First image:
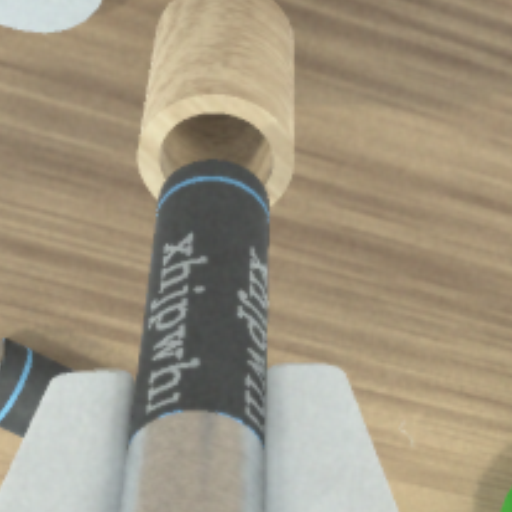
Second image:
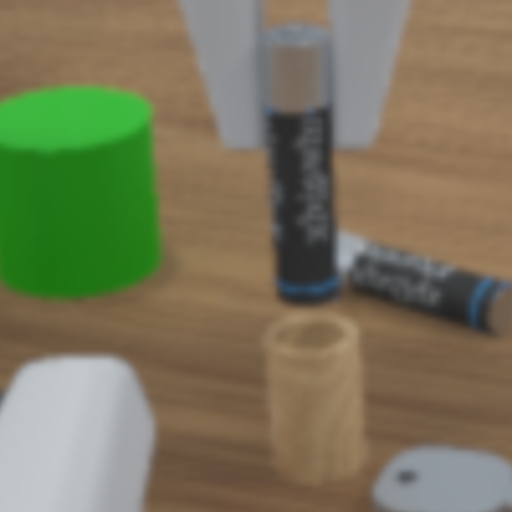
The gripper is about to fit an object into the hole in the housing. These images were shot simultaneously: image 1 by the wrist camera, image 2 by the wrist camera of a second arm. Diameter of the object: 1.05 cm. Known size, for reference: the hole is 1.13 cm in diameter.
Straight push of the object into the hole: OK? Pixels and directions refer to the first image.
Yes. It's lined up and straight, so guide it straight in.
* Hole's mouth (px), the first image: (216, 160)
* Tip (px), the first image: (214, 202)
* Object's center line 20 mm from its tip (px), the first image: (204, 344)
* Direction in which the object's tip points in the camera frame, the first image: [-0.08, -0.61, 0.79]
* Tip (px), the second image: (308, 295)
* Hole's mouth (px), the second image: (311, 334)
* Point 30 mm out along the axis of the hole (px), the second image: (301, 161)
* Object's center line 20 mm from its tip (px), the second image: (301, 179)
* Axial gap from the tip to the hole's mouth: 7 mm
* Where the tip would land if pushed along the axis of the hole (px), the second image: (310, 335)
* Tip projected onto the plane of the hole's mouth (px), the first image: (217, 160)
